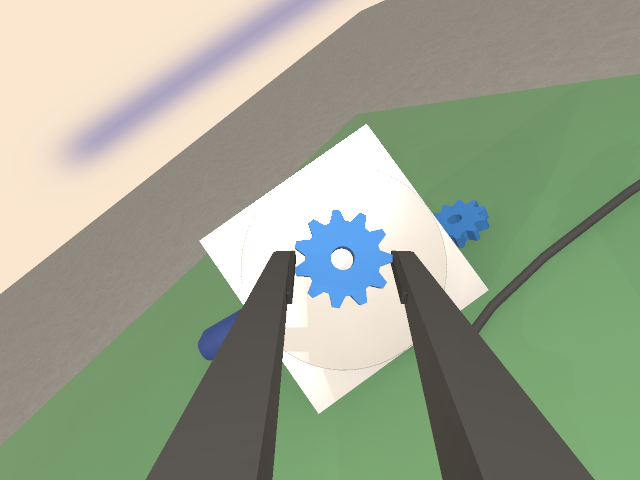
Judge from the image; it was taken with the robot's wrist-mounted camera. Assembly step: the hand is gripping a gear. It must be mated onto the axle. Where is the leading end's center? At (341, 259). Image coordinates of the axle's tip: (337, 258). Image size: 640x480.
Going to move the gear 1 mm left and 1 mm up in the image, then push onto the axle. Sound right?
No. Tilt the gear's back end 4° down in the image, pivoting on its leading end. Then make that move, and slide it straight on.

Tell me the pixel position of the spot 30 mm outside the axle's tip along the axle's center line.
(340, 256)

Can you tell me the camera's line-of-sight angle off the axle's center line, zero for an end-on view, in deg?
3

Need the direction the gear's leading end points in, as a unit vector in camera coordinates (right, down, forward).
[0.00, 0.14, 0.99]

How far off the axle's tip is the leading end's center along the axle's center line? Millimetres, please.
Hard to tell when looking along the axis: about 13 to 31 mm. A side view would help.

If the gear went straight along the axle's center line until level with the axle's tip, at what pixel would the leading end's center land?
(339, 260)
